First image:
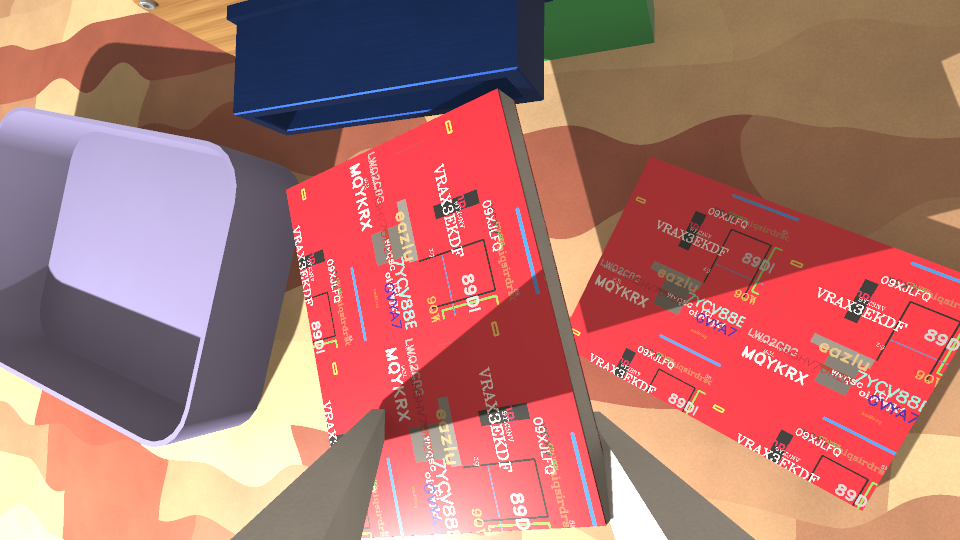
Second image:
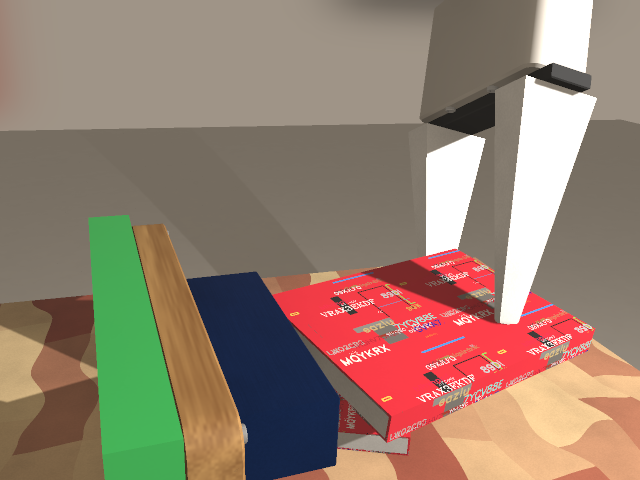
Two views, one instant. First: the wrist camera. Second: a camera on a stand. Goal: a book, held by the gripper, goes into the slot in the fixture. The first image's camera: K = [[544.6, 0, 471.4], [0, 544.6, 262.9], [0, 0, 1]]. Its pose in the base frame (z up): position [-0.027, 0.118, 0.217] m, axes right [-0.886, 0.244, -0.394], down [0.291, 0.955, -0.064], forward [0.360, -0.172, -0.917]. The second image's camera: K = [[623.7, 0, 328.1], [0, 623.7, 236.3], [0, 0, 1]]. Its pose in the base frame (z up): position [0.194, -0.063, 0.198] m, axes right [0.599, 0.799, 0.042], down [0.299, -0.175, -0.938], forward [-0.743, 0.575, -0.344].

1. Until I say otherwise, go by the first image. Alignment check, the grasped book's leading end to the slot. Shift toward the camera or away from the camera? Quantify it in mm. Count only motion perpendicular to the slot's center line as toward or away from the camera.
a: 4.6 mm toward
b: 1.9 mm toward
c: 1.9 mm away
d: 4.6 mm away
a

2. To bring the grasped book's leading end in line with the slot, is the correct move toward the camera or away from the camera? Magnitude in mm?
4.6 mm toward

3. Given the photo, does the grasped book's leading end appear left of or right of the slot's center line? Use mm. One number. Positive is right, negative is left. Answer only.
3.0

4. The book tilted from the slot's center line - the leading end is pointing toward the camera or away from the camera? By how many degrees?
8° away

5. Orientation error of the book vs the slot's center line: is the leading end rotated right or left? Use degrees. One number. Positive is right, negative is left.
-12

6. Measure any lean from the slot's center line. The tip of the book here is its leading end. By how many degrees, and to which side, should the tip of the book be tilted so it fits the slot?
12° to the right

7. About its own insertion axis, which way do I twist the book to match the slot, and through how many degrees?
Clockwise, through 6 degrees.

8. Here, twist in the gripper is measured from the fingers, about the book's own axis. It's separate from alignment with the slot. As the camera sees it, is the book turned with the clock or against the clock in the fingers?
against

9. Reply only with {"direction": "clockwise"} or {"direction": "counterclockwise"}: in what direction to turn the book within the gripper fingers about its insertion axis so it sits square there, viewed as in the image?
{"direction": "clockwise"}

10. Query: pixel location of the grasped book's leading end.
[391, 148]

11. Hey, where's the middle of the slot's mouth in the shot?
[381, 108]

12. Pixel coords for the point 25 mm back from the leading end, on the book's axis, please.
[407, 229]

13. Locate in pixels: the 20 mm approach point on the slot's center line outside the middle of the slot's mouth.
[379, 177]

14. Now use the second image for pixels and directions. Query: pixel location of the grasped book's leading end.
[318, 361]

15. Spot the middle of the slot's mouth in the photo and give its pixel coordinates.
[290, 352]

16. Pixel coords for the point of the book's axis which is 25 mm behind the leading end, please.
[373, 342]

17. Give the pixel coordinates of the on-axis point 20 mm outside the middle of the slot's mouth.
[344, 343]

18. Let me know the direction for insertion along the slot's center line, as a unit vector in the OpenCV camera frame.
[-0.93, 0.09, -0.35]

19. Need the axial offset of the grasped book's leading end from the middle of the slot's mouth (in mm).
10.4

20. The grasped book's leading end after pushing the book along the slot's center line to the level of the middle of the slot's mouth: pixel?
[289, 366]

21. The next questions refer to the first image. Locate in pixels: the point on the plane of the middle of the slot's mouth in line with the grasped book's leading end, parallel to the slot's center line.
[391, 114]

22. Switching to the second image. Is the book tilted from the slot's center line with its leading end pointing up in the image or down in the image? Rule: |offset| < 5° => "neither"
down

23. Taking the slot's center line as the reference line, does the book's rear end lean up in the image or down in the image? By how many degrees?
8° up

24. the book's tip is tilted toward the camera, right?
yes

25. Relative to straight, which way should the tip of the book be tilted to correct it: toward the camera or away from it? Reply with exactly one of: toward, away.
away
